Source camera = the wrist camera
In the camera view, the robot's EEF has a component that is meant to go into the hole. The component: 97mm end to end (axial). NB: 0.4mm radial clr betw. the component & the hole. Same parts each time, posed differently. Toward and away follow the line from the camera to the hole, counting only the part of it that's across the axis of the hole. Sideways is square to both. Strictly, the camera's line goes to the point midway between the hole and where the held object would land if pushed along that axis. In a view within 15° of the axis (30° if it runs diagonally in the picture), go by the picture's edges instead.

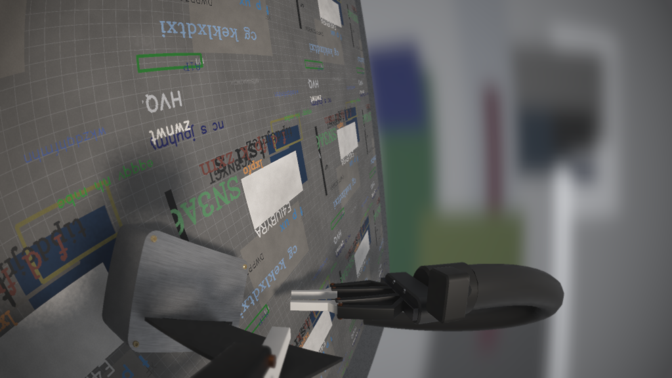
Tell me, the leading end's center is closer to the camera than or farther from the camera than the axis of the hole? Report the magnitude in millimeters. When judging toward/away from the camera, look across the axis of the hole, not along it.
closer, 13.7 mm
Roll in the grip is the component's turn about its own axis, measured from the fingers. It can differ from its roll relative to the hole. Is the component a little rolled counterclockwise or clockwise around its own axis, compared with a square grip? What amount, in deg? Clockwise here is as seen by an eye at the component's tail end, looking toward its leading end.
clockwise, 22°
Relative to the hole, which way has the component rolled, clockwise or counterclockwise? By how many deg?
counterclockwise, 1°

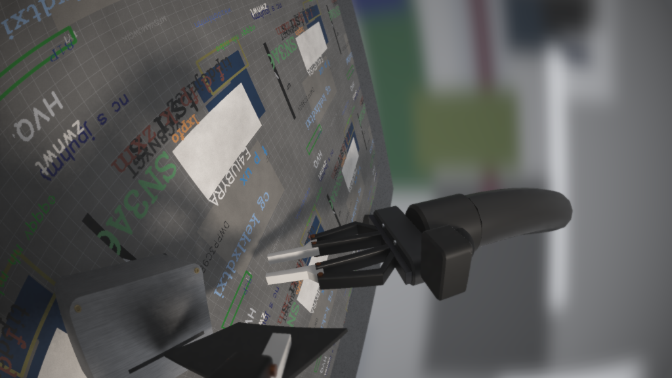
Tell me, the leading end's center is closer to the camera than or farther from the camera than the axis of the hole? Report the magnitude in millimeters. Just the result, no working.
farther, 17.1 mm
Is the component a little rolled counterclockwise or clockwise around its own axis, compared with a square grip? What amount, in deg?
counterclockwise, 1°
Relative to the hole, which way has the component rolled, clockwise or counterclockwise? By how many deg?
clockwise, 2°

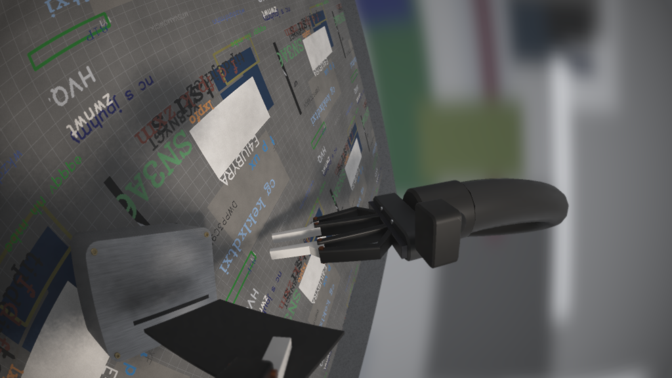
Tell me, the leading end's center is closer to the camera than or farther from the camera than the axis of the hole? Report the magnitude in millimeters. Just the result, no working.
0.0 mm
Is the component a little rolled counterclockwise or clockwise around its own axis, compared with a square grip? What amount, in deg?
0°
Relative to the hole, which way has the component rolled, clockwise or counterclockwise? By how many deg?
0°
